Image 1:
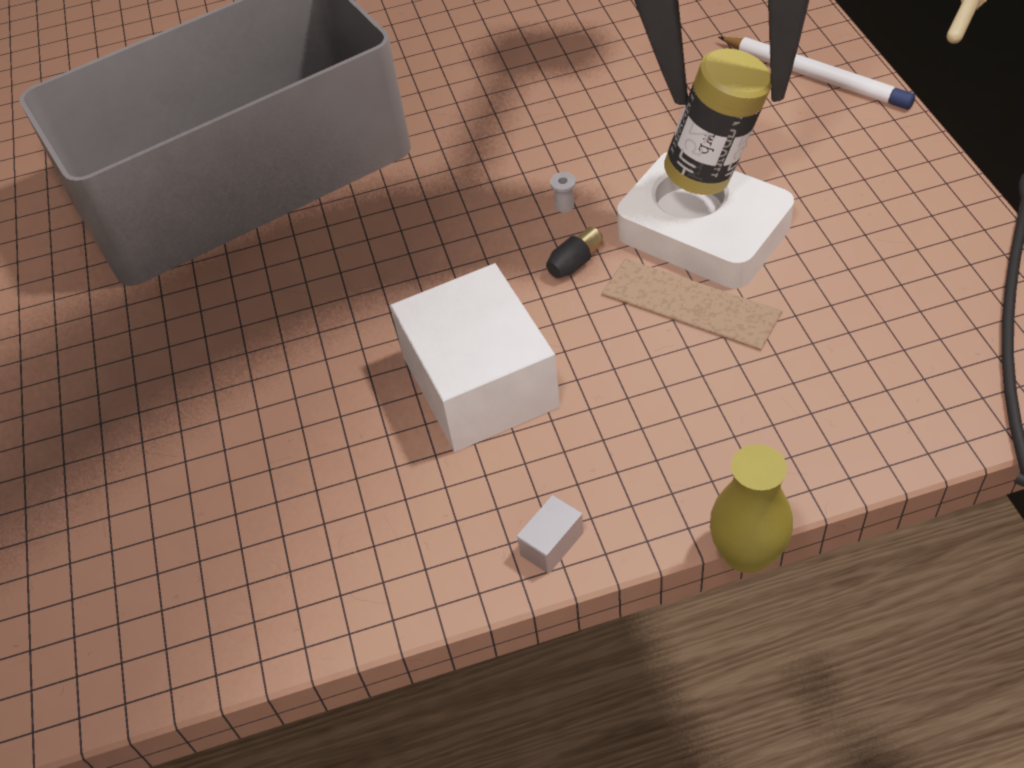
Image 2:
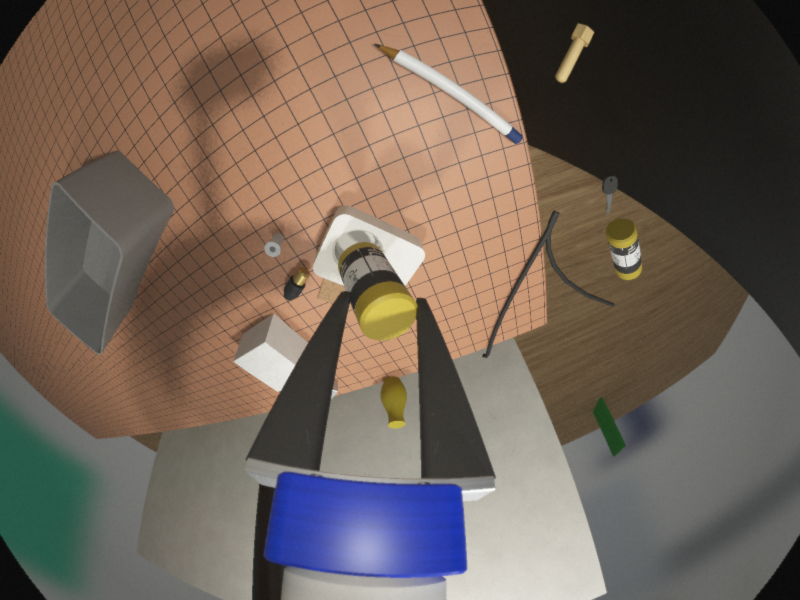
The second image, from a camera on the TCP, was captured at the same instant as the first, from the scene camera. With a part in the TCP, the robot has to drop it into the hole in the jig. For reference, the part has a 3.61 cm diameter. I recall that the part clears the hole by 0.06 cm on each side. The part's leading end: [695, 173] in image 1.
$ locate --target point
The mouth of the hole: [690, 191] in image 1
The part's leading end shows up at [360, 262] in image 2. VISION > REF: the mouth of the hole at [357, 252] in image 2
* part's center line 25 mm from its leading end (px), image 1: [710, 137]
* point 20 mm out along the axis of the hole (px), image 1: [691, 163]
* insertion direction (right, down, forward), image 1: [0.09, 0.62, 0.78]
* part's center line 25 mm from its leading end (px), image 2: [369, 280]
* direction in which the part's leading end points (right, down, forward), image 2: [-0.36, -0.60, 0.72]
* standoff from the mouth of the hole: 14 mm
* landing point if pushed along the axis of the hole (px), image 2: [360, 253]
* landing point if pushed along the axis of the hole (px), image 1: [694, 192]
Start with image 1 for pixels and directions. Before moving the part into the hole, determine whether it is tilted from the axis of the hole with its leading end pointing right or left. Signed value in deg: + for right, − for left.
-15
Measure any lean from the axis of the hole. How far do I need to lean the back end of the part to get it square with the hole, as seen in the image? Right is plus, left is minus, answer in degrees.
-15°
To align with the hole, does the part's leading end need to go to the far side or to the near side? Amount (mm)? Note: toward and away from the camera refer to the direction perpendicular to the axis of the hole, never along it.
1 mm to the far side
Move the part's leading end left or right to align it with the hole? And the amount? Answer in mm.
3 mm left
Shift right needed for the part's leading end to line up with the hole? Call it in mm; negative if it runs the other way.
-3
